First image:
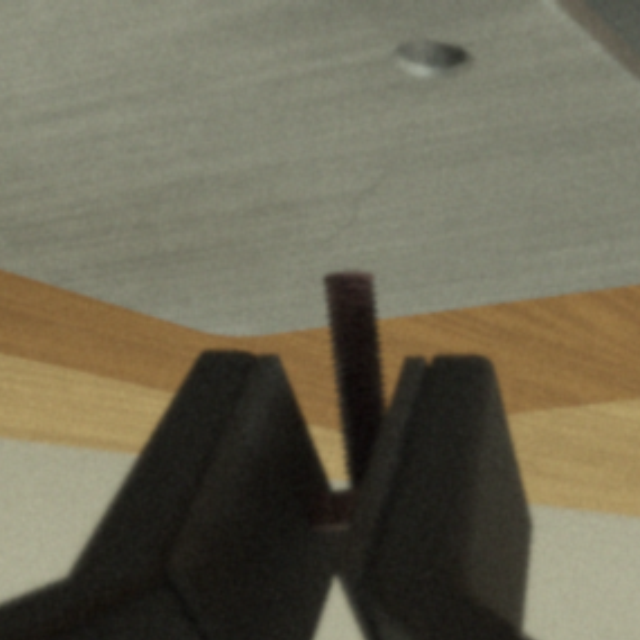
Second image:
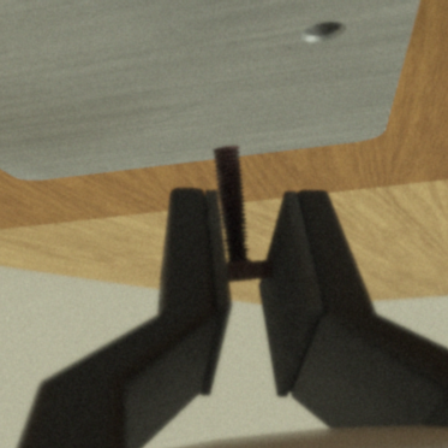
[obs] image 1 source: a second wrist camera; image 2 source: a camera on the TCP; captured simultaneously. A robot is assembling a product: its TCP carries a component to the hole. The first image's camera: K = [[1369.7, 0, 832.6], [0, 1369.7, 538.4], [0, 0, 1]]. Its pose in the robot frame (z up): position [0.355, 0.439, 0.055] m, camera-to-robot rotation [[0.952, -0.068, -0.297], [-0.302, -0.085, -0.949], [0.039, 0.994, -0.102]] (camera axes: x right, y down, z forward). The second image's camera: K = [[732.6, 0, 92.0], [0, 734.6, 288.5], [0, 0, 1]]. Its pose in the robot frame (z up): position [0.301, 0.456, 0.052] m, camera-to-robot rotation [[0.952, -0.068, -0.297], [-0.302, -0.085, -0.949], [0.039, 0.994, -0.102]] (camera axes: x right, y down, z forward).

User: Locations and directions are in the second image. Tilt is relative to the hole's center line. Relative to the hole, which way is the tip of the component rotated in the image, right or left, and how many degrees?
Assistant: Left, 2.2 degrees

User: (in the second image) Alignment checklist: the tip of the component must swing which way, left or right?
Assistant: right

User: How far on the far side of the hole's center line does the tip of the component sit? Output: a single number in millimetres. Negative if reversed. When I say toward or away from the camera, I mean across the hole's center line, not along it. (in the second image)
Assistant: 10.5

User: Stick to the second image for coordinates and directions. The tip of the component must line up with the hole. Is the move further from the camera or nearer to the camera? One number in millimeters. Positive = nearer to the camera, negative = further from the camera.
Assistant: 10.5

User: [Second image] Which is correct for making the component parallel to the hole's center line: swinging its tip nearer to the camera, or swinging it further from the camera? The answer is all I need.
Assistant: further

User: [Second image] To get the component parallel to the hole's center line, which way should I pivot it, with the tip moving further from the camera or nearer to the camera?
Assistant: further
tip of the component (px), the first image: (348, 275)
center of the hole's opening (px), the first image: (432, 59)
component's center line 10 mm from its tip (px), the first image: (362, 403)
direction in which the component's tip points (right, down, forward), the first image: [-0.11, -0.99, 0.00]
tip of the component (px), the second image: (226, 147)
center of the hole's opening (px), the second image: (322, 32)
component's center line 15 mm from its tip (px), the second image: (236, 250)
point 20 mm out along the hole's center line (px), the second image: (334, 184)
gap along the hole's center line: 10.8 mm
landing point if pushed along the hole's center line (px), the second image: (221, 76)
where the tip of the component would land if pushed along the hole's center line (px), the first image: (348, 142)

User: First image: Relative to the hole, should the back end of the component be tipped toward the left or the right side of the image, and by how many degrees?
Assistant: Toward the left side, 5.4 degrees

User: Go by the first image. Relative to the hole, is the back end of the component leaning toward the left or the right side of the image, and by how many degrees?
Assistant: Toward the right side, 5.4 degrees

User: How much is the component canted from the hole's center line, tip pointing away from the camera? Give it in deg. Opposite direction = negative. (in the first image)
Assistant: -4.4

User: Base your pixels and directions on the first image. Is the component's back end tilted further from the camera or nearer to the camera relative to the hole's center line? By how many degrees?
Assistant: further, 4.4°
